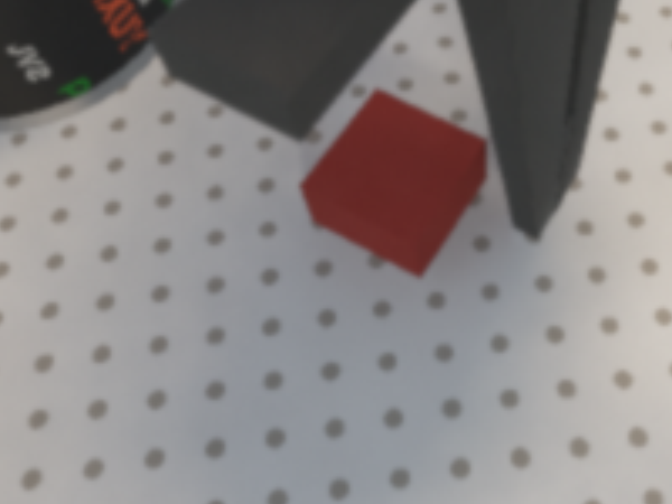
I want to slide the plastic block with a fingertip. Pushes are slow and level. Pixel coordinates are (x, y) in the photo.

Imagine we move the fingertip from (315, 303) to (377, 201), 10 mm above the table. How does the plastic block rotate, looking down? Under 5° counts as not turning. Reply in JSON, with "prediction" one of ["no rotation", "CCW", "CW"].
{"prediction": "no rotation"}
